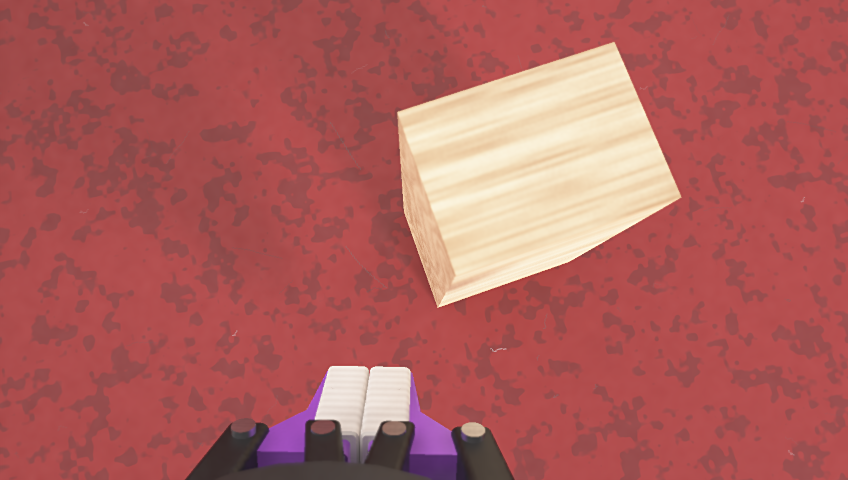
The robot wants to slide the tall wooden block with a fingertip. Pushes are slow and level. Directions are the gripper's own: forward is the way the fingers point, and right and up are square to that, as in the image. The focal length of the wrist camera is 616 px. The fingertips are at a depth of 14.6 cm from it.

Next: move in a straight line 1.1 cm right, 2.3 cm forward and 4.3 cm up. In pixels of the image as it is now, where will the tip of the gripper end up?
(421, 206)

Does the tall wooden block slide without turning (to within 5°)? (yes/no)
no

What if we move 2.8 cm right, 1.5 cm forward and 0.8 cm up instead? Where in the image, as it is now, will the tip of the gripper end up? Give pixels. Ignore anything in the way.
(485, 349)

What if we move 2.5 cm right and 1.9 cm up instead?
(480, 339)

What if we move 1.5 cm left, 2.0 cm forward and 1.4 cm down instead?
(318, 408)

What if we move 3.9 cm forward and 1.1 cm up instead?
(380, 298)
